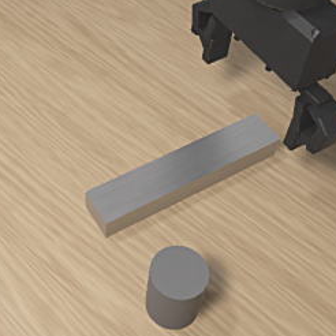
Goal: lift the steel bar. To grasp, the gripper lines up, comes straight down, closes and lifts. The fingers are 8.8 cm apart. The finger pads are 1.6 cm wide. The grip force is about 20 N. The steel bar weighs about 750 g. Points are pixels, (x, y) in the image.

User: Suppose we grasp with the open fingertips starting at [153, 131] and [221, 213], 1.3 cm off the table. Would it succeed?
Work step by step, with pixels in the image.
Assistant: Way in: clear.
The fingers overlap it by 0.7 cm from their tips.
Width at the pads: 3.0 cm
Once gripped, the pads press on it head-on.
Weight: about 750 g
Center of mass: [184, 172], 0.1 cm horizontally from the middle of where it's gripped
The pads can hold that.
Answer: Yes.
